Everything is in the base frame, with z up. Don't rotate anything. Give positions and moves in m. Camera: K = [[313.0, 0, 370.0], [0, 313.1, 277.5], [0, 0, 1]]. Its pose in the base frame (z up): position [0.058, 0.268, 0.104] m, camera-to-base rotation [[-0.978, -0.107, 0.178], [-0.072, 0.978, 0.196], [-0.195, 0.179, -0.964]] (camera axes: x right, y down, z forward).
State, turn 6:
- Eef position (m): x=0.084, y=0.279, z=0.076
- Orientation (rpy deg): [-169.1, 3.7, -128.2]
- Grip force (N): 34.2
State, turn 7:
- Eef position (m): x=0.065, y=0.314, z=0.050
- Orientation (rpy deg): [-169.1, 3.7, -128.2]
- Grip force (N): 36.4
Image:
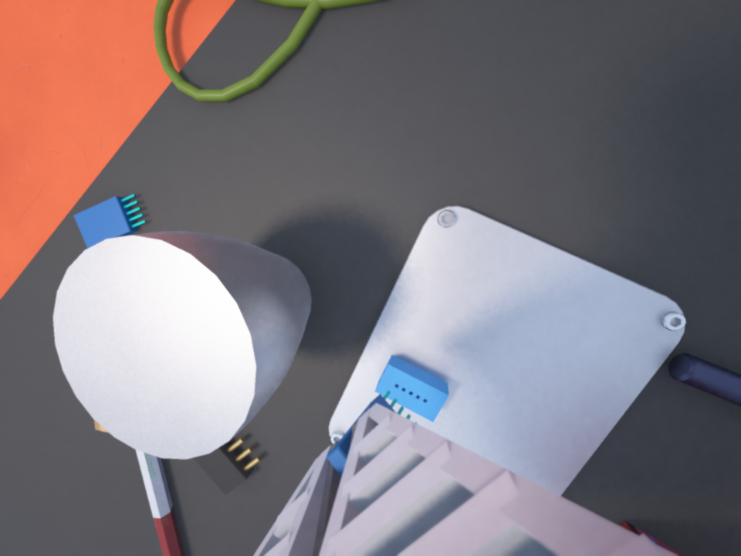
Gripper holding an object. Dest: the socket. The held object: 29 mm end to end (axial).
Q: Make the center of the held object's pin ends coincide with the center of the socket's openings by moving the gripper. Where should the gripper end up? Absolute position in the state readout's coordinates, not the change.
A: x=0.063, y=0.322, z=0.030
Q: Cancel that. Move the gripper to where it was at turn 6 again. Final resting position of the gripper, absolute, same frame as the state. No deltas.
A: x=0.084, y=0.279, z=0.076
